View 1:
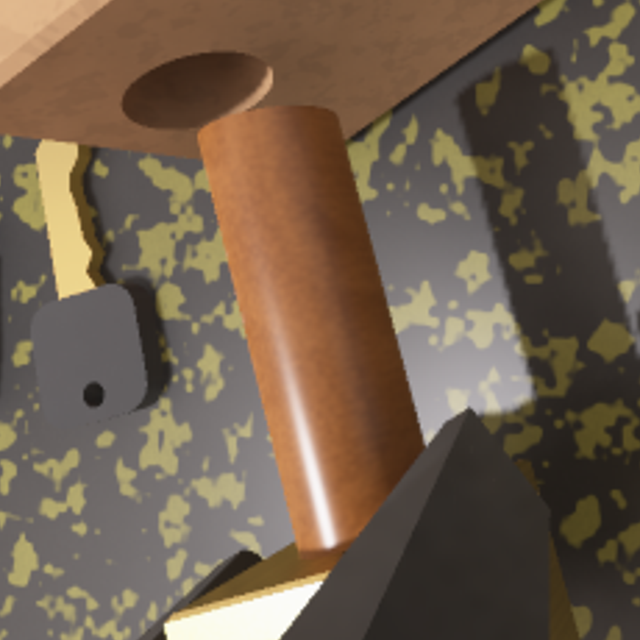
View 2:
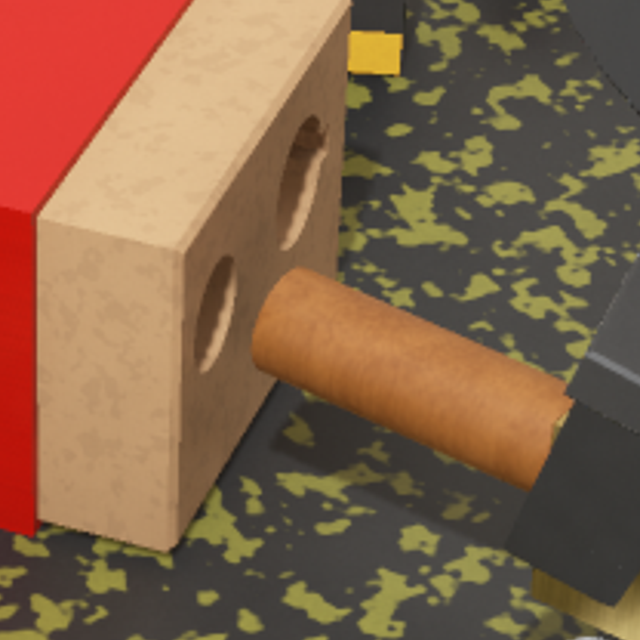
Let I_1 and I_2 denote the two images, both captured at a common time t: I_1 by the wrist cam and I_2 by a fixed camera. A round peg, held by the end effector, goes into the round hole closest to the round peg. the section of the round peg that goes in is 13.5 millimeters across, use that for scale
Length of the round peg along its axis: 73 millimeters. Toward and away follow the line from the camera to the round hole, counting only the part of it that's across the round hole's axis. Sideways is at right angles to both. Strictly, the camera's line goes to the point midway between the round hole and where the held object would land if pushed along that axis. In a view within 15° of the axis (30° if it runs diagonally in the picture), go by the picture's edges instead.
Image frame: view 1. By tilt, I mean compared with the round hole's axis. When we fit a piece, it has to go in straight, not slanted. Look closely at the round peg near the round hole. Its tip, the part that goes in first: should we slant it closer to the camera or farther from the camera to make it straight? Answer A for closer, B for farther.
B
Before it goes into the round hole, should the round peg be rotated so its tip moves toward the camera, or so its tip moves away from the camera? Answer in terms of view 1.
It should be rotated so its tip moves away from the camera.
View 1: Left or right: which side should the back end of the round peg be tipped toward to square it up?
Right
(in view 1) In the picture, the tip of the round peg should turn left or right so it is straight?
left
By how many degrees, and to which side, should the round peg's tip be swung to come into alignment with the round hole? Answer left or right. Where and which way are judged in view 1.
11 degrees, left
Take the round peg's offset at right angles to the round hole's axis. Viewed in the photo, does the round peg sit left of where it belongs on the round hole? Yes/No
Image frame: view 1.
No
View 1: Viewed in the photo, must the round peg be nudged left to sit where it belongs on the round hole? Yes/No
Yes
